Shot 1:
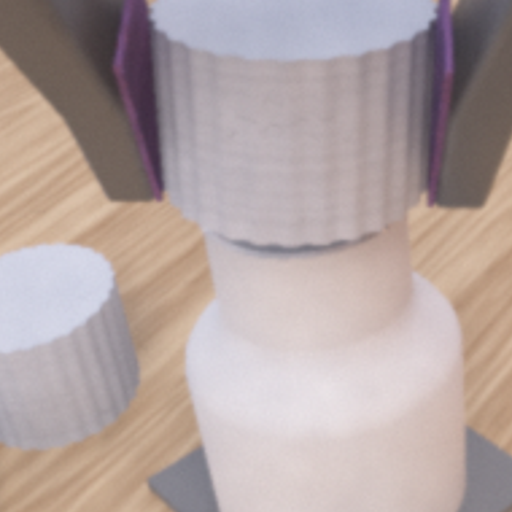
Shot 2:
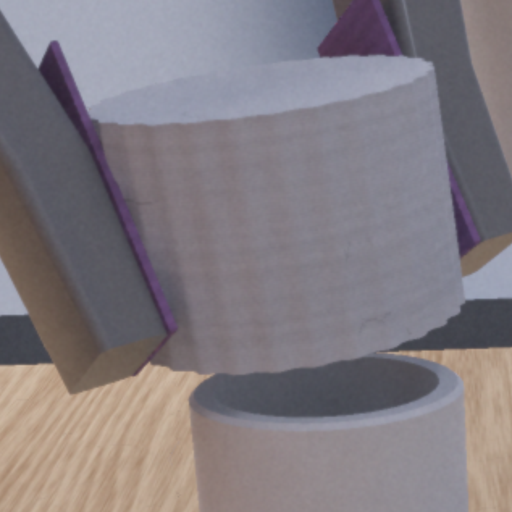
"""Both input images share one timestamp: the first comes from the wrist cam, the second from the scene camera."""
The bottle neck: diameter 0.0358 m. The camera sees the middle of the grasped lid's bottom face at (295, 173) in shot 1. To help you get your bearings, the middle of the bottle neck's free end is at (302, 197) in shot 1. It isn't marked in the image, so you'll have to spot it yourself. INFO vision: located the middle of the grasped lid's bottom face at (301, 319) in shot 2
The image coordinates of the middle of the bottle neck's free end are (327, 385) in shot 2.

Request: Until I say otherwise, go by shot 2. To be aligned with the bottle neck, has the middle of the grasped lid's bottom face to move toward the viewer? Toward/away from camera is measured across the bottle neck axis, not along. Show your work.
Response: Shot 2: bottom at (301, 319), bottle neck at (327, 385)
Shot 1: bottom at (295, 173), bottle neck at (302, 197)
Let g be the gap along the axis, d the offset away from shot 2's camera, and s the offset to the right in shot 2
s ≈ -2.7 mm
In shot 2 it looks 8.8 mm out along the axis: 0.96 g + 0.27 d = 8.8
In shot 1 it looks 4.0 mm out along the axis: 0.86 g - 0.41 d + 0.3 s = 4.0
Solving: g = 7.8 mm, d = 4.7 mm
So: Yes
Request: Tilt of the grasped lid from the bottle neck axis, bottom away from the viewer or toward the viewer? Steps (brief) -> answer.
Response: Bottom at (301, 319)
30 mm back along its center line: (260, 87)
If it were straight, that would be at (284, 84)
The difference has a component of 1.1 px toward the viewer
At about 0.78 px/mm, that's 1.1 / 0.78 = 1.4 mm
Its tail end leans asin(1.4 / 30) = 3° that way, so its bottom points away from the viewer
So: Away
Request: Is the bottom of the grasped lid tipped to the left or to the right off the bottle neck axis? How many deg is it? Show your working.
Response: Bottom at (301, 319)
30 mm back along its center line: (260, 87)
If it were straight, that would be at (284, 84)
The difference has a component of 23.6 px to the left
At about 8.12 px/mm, that's 23.6 / 8.12 = 2.9 mm
Its tail end leans asin(2.9 / 30) = 6° that way, so its bottom points to the right
So: 6° right
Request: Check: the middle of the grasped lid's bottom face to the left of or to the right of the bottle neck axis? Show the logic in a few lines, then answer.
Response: Bottom at (301, 319), bottle neck at (327, 385)
Gap along the axis ≈ 7.8 mm
Pushed straight on, it lands at (305, 376)
Its miss has a component of 20.8 px to the left
Scale that way ≈ 7.66 px/mm
Offset = 20.8 / 7.66 = 2.7 mm
So: Left
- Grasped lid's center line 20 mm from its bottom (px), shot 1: (294, 62)
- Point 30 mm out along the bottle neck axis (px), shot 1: (280, 37)
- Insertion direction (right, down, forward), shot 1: [0.12, 0.76, 0.64]
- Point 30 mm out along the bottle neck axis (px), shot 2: (311, 151)
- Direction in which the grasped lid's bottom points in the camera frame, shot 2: [0.11, 0.91, 0.40]
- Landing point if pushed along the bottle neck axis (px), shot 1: (301, 213)
